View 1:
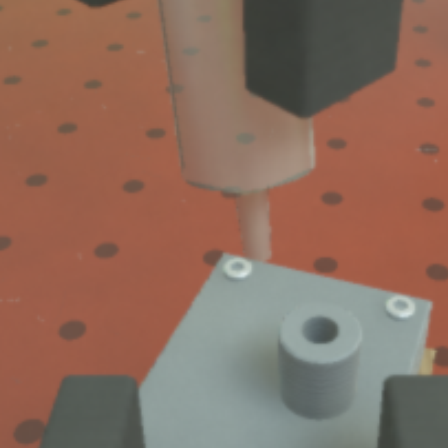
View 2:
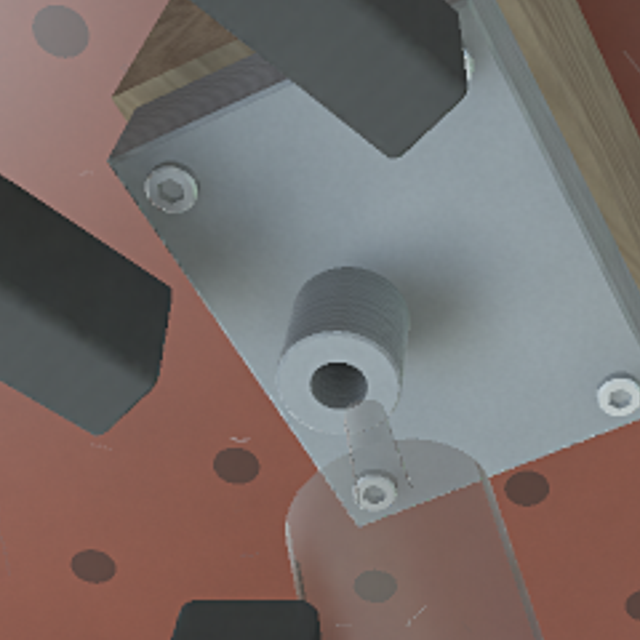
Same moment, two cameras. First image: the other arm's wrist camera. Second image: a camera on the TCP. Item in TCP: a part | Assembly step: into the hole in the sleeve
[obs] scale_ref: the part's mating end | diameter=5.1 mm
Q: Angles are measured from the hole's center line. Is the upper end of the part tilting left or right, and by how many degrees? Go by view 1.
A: Left, 5 degrees

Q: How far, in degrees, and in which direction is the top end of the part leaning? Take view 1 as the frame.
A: 5° to the left

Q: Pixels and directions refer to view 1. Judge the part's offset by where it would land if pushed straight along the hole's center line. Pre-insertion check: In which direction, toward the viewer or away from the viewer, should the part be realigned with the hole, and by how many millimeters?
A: Away from the viewer, 3.2 mm

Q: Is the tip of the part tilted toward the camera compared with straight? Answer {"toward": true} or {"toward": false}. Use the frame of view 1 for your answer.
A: {"toward": true}

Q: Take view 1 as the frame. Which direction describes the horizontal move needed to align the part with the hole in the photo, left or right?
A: Right

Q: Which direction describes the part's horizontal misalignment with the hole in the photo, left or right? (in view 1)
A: Left

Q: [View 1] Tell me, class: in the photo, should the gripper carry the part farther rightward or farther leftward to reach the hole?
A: It should carry it farther rightward.
